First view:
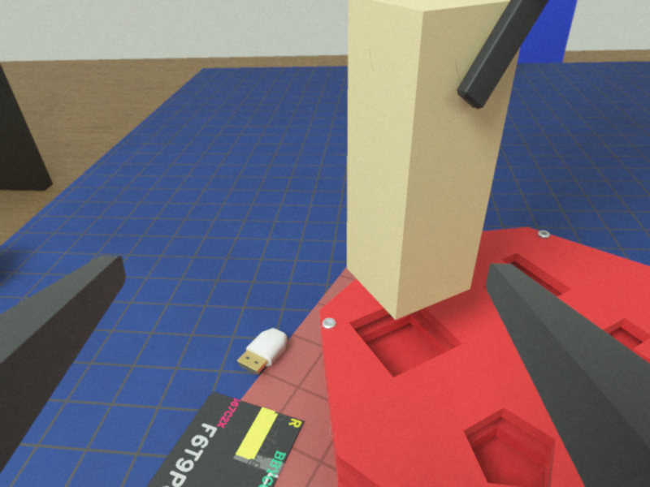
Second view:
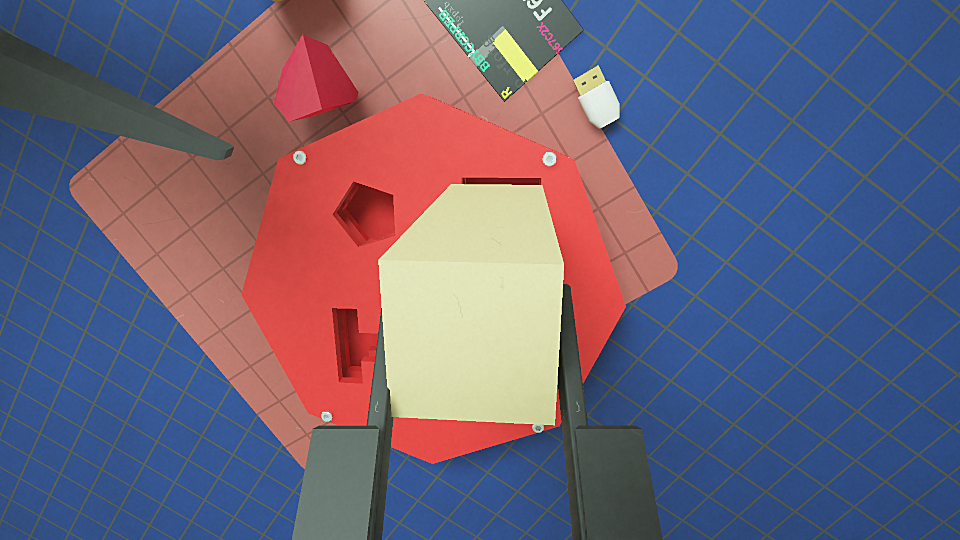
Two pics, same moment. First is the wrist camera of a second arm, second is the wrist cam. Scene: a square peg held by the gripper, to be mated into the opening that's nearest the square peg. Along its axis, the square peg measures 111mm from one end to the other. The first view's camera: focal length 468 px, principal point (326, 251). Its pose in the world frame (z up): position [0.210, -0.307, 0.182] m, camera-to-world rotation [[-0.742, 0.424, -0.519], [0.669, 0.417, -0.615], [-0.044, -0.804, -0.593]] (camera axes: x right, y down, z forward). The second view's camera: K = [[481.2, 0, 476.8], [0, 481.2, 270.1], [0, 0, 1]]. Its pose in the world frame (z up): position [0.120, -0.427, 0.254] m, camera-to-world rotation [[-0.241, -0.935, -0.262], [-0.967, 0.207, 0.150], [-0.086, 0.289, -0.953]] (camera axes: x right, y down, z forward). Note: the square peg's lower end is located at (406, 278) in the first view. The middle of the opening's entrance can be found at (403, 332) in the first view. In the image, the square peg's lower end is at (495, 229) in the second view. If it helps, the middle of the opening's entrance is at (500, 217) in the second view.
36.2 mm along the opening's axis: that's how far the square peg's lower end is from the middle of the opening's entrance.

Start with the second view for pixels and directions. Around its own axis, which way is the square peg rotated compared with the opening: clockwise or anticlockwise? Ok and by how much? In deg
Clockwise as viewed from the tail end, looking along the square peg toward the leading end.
0°

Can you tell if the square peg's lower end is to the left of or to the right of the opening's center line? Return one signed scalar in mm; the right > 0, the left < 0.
-0.7

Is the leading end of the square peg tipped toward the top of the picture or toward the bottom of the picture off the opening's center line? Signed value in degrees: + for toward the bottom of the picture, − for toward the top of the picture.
-2

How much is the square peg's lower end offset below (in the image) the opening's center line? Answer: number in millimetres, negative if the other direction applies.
-1.5

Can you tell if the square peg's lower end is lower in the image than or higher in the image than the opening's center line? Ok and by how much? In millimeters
1.5 mm higher
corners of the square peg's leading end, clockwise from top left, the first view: (346, 268), (415, 244), (470, 288), (395, 319)
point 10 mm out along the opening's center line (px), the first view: (405, 318)
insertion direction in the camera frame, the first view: [0.04, 0.80, 0.59]
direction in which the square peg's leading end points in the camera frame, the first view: [0.02, 0.81, 0.58]
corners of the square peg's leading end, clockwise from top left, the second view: (451, 184), (542, 185), (538, 272), (452, 269)
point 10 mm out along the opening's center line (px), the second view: (499, 221)
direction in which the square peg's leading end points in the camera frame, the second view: [0.09, -0.31, 0.95]
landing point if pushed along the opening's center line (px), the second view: (499, 214)
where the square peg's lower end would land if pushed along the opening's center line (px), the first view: (402, 334)
